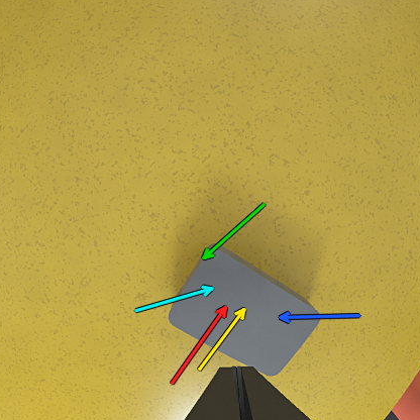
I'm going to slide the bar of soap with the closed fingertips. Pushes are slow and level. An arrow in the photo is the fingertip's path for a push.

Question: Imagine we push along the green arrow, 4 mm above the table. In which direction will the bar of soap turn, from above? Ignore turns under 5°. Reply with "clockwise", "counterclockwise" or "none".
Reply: counterclockwise
